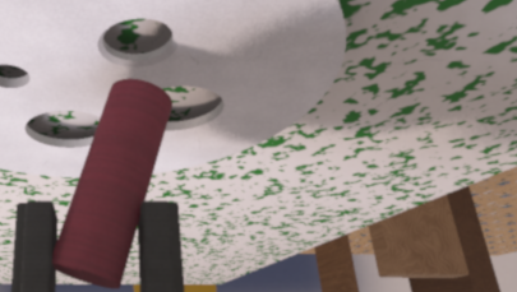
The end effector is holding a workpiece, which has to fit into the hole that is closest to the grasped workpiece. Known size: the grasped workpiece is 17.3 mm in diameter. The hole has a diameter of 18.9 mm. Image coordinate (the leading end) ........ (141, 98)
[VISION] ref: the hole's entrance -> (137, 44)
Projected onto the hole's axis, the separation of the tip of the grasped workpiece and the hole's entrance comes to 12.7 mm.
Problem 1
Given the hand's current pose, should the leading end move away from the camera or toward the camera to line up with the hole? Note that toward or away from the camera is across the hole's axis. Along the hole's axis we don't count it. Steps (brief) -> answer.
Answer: Leading end at (141, 98), hole at (137, 44)
Gap along the axis ≈ 12.7 mm
Pushed straight in, it lands at (139, 57)
Its miss has a component of 13.2 px away from the camera
Scale that way ≈ 2.13 px/mm
Offset = 13.2 / 2.13 = 6.2 mm
Answer: toward

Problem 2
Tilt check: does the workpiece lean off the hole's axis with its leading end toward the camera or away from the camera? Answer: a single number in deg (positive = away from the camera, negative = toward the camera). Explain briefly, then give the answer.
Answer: If it were straight, the workpiece would be seen about 61° from end-on
It's seen about 59° from end-on
Its back end leans 61 - 59 = 2° toward the camera, so its leading end points away from the camera
Answer: 2

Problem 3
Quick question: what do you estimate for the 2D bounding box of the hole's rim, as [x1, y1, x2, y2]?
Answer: [102, 22, 173, 64]

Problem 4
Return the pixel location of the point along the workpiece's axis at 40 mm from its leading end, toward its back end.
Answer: (96, 236)

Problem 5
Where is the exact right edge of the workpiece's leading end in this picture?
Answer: (172, 104)

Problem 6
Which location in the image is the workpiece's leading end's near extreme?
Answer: (140, 79)

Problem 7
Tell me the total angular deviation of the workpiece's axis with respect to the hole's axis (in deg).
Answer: 18°
